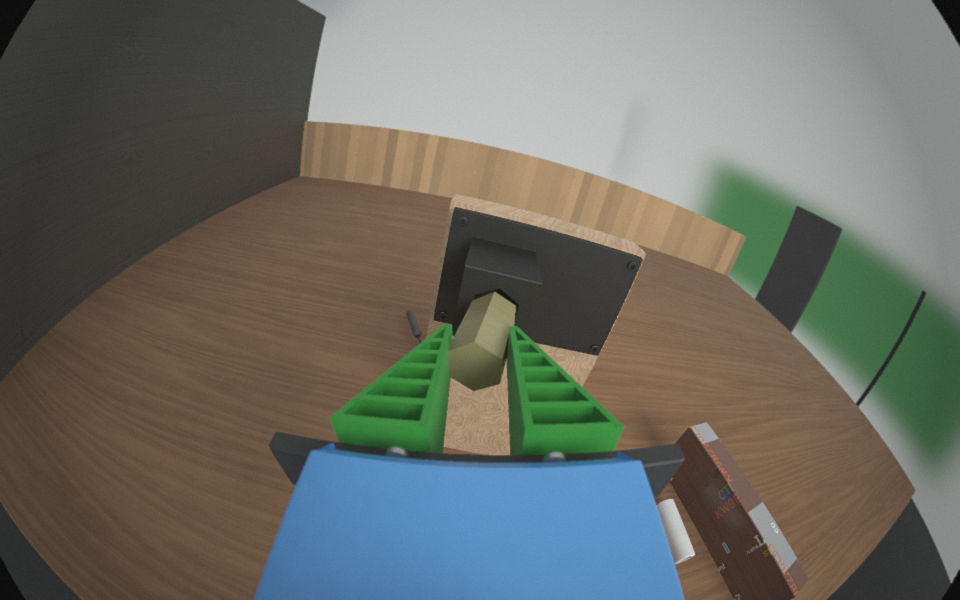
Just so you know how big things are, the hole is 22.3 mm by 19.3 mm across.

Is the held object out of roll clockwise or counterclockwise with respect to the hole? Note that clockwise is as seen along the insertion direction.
Counterclockwise
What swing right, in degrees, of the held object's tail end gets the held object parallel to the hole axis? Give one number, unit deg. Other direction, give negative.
8
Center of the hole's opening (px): (493, 311)
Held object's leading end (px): (493, 314)
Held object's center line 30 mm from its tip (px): (478, 354)
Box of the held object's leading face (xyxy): [472, 292, 515, 334]
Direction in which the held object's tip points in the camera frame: [0.20, -0.47, 0.86]
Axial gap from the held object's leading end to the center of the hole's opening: 2.6 mm
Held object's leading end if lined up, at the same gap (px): (493, 314)
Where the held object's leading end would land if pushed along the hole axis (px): (493, 311)
